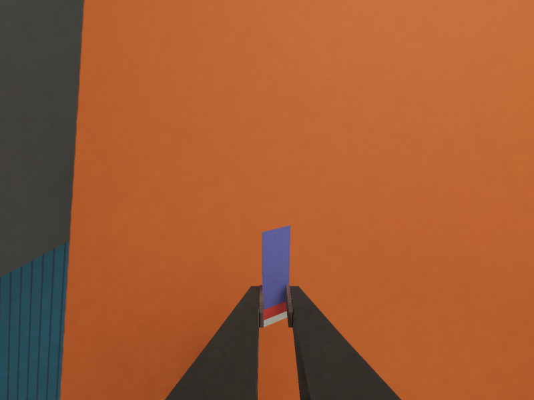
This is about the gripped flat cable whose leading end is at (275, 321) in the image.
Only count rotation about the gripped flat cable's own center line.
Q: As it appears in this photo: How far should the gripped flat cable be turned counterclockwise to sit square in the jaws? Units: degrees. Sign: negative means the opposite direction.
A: -32
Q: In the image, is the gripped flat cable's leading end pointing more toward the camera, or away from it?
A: away
